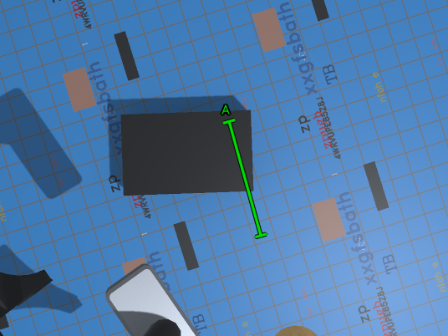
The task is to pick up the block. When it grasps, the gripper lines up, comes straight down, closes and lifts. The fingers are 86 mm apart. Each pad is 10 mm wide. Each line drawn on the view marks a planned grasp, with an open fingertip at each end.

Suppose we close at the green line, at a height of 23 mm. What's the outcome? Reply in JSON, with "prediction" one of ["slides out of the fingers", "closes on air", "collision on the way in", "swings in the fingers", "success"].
{"prediction": "collision on the way in"}
